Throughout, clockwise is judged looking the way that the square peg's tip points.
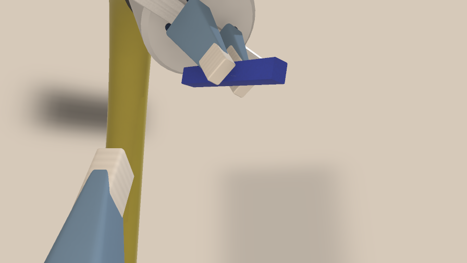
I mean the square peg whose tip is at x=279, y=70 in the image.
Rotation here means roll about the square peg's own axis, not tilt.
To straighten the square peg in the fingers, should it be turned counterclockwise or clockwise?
counterclockwise
